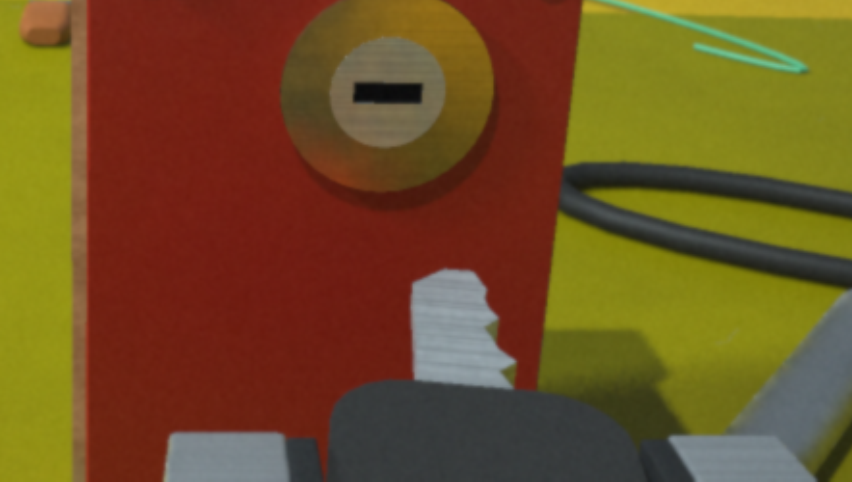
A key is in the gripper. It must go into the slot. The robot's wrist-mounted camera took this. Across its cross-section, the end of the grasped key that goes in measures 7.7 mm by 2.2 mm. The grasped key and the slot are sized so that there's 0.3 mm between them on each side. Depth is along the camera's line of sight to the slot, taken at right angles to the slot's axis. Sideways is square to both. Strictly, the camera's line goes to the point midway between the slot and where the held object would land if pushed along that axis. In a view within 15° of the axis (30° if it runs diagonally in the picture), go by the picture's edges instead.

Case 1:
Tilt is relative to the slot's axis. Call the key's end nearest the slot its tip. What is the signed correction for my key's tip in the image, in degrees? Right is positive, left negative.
-9°
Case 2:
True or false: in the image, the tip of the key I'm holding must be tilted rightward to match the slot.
False
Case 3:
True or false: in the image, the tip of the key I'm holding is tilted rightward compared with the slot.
True
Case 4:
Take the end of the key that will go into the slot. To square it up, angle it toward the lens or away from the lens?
Toward the lens
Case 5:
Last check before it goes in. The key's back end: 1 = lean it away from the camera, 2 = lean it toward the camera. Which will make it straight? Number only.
1
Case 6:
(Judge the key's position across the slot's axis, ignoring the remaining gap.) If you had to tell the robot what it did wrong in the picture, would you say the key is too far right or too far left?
I'd say it's too far left.
